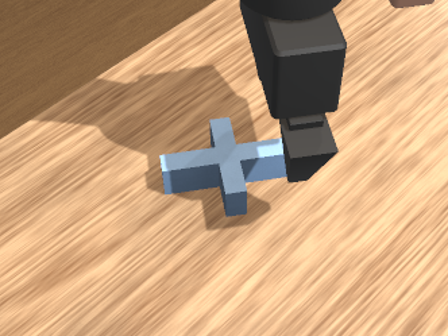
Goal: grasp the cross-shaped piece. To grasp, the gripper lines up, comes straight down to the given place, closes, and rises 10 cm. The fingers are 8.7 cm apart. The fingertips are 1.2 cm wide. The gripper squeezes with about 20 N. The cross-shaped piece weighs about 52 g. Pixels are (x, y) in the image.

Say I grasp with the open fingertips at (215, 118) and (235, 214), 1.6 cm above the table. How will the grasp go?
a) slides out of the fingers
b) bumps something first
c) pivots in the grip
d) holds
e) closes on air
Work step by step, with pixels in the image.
Way in: clear.
The fingers overlap it by 1.1 cm from their tips.
Width at the pads: 6.6 cm
Once gripped, the pads press on it head-on.
Weight: about 52 g
Center of mass: (227, 165), 0.3 cm horizontally from the middle of where it's gripped
The pads can hold that.
Answer: d
